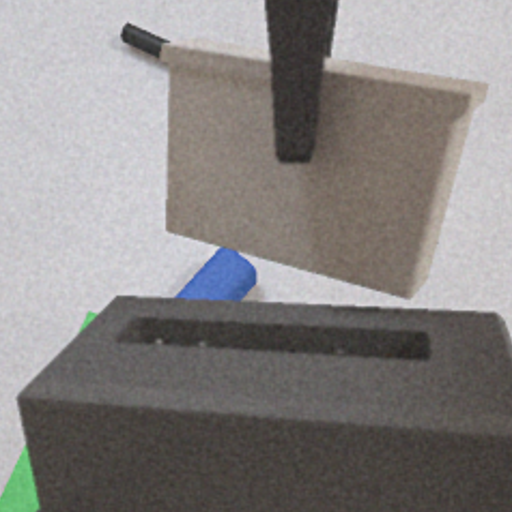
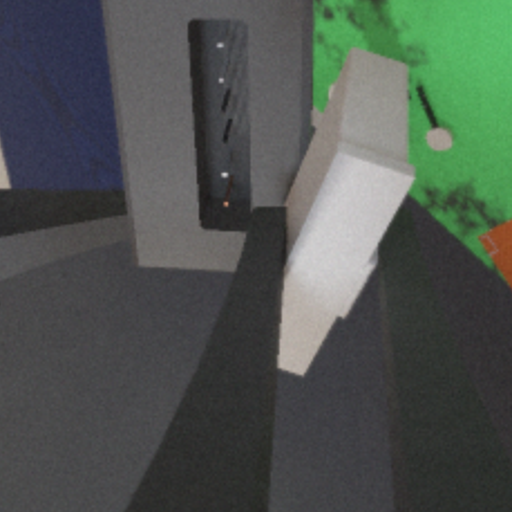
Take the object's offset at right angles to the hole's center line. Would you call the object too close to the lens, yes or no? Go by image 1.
No
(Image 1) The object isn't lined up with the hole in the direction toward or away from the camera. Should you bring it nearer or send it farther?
Nearer
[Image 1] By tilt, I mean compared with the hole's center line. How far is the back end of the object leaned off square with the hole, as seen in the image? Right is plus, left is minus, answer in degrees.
6.1°
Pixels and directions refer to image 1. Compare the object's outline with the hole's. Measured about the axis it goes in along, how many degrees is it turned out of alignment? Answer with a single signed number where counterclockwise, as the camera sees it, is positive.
-17.2 degrees
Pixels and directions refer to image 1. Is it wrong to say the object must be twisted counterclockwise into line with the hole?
No
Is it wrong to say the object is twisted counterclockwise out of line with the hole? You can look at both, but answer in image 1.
Yes
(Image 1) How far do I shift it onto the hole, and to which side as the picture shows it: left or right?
3 mm to the left
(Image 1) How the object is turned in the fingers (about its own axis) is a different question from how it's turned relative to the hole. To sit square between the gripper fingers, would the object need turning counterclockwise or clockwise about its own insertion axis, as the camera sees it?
Counterclockwise
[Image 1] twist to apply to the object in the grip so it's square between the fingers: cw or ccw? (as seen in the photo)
ccw
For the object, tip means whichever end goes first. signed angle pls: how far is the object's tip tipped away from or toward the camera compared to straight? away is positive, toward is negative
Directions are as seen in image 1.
+5.6°
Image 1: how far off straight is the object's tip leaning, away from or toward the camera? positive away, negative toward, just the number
+5.6°
